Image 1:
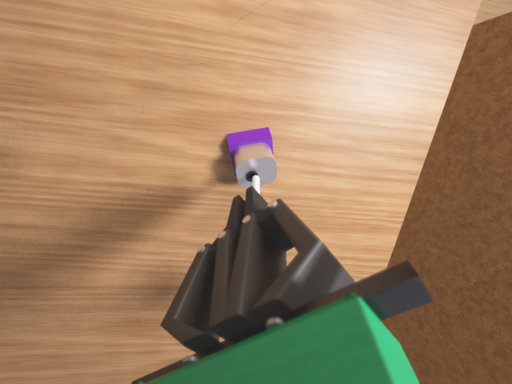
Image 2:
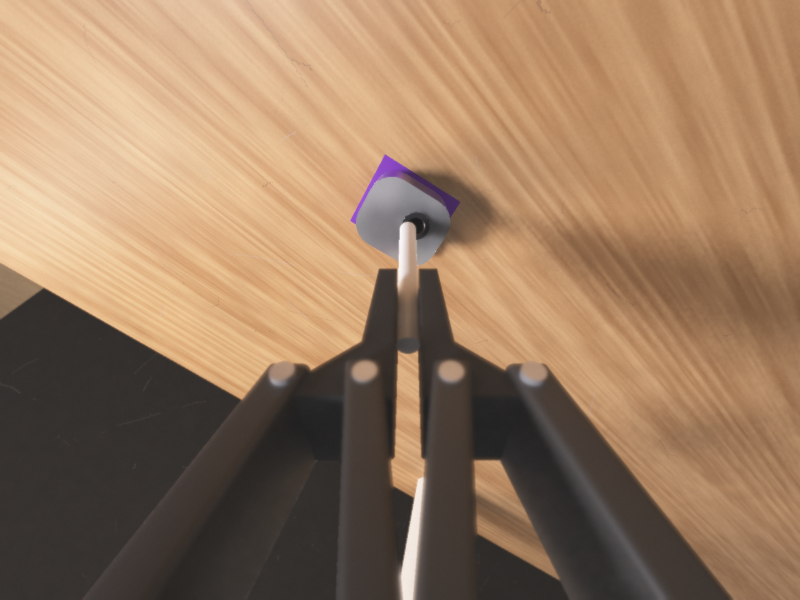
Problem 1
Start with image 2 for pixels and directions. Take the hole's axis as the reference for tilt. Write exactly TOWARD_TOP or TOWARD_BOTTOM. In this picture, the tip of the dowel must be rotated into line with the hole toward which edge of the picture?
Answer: TOWARD_BOTTOM
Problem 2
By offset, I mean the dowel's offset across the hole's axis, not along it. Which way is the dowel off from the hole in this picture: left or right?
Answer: left
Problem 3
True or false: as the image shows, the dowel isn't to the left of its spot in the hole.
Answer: False
